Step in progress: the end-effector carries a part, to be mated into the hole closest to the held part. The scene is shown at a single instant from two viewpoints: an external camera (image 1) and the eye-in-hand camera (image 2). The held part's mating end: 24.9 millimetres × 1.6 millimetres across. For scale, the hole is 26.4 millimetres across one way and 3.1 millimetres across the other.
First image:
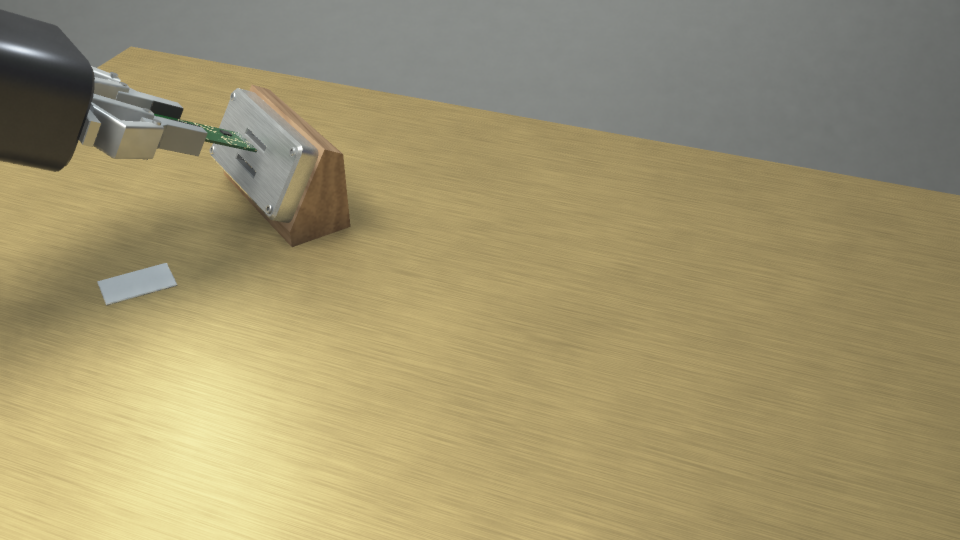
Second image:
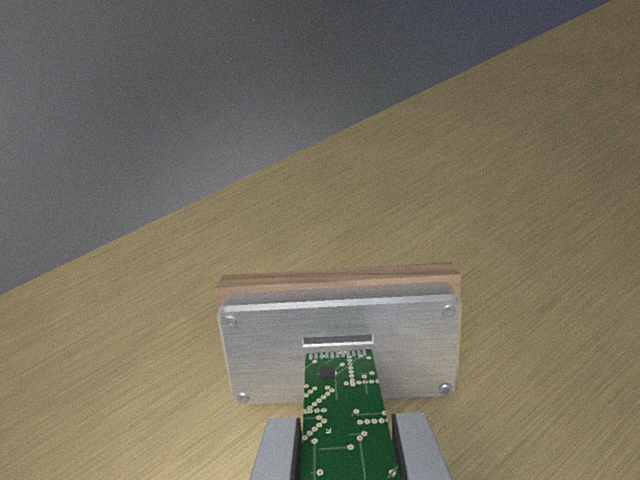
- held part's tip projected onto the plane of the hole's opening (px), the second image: [338, 346]
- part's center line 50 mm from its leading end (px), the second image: [349, 470]
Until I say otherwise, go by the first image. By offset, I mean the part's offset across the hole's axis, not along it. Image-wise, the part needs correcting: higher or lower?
Higher
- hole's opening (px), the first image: [255, 139]
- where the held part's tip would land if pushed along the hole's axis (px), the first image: [253, 144]
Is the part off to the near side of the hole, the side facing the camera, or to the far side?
far
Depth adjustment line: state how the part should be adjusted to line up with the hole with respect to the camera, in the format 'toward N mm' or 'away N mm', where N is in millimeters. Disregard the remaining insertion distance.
toward 0.6 mm
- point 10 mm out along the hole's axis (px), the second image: [338, 356]
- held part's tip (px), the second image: [338, 352]
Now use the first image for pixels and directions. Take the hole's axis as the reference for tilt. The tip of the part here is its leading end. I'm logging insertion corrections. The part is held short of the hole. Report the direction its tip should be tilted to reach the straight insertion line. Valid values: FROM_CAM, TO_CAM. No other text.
TO_CAM
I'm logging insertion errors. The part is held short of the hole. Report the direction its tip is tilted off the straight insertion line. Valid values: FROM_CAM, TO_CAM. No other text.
FROM_CAM
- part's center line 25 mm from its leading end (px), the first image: [209, 134]
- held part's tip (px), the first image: [247, 142]
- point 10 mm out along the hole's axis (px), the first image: [240, 136]
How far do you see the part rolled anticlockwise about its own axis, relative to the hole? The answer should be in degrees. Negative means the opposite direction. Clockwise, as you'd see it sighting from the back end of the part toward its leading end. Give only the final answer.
0.0
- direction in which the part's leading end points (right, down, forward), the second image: [-0.02, -0.34, 0.94]
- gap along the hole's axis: 4.2 mm
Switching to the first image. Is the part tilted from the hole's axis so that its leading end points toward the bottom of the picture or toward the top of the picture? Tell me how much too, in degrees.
up, 1.2°
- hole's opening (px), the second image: [337, 340]
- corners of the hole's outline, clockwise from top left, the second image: [303, 338], [372, 335], [372, 342], [303, 345]
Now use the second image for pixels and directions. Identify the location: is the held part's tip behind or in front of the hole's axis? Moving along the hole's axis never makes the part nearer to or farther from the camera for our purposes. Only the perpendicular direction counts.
behind
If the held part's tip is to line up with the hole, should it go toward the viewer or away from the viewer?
toward
